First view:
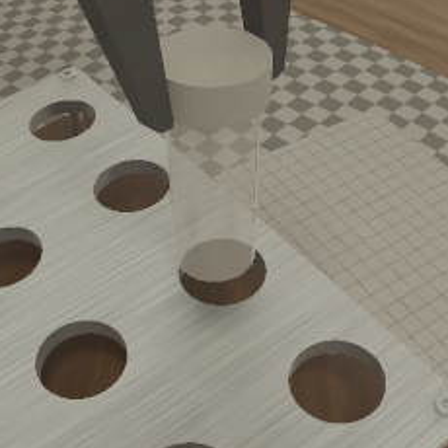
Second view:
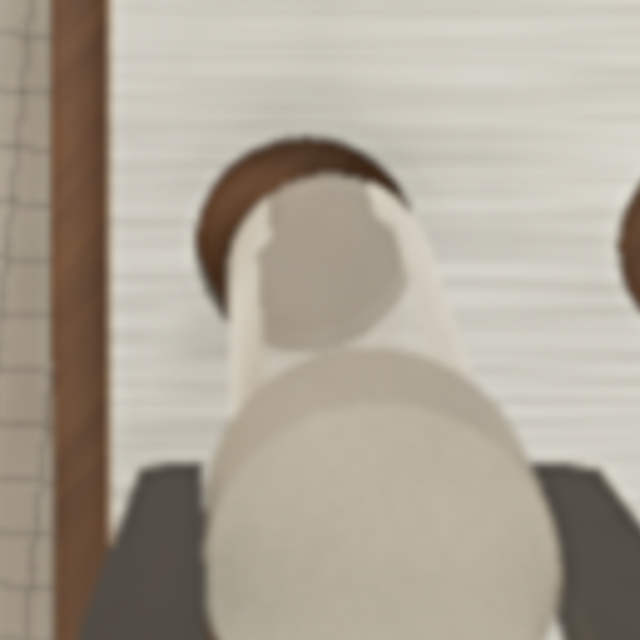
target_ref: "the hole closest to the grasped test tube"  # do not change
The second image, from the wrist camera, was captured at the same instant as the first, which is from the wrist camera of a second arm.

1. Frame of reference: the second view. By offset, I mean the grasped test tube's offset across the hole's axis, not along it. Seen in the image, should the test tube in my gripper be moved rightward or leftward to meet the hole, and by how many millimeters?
Leftward, 2 mm
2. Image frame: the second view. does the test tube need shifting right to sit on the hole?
no
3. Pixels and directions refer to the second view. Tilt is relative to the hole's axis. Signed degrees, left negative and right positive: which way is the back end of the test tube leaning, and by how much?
-2°
